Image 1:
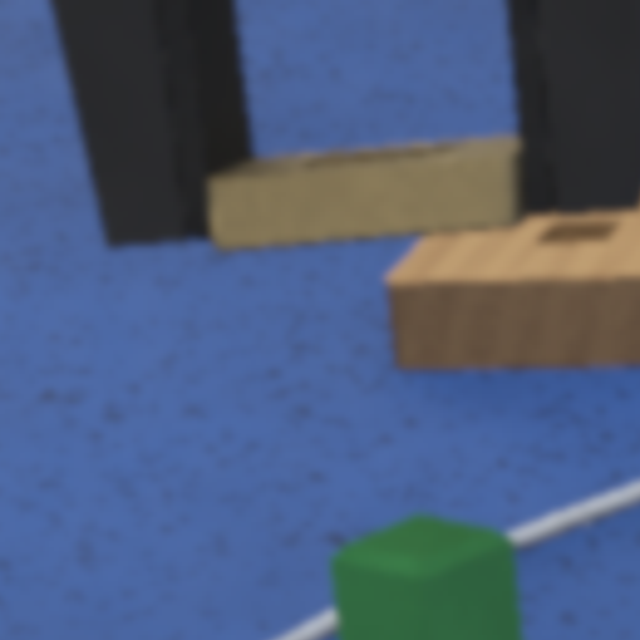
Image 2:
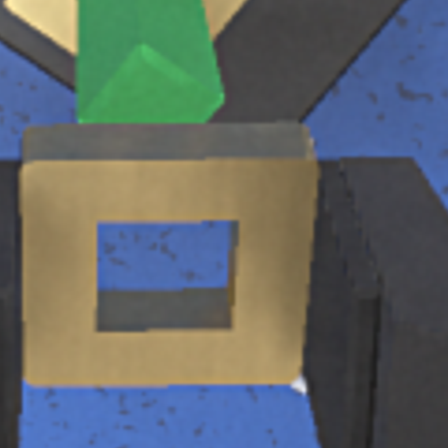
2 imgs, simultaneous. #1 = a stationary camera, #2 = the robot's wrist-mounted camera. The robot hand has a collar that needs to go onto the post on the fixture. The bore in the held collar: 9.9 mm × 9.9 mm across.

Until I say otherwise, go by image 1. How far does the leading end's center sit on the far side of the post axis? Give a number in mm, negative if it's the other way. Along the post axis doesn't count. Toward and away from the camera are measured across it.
0.2
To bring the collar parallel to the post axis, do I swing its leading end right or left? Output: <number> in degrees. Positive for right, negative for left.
1
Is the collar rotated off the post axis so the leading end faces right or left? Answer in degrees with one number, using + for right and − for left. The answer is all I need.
-1
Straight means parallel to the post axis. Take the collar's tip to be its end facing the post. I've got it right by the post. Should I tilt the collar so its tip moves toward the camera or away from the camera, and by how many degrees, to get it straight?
Tip away from the camera, 10°
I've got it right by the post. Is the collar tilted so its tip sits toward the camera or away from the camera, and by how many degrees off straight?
Tip toward the camera, 10°
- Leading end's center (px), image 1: (388, 227)
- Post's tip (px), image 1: (419, 536)
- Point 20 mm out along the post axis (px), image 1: (388, 252)
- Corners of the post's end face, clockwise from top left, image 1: (346, 544), (418, 512), (493, 528), (421, 560)
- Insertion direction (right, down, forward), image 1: [0.10, 0.89, 0.44]
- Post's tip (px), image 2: (151, 114)
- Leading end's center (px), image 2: (162, 235)
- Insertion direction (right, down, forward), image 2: [0.00, -0.32, 0.95]
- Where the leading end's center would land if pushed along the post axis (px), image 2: (149, 116)
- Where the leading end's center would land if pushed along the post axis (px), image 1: (422, 535)
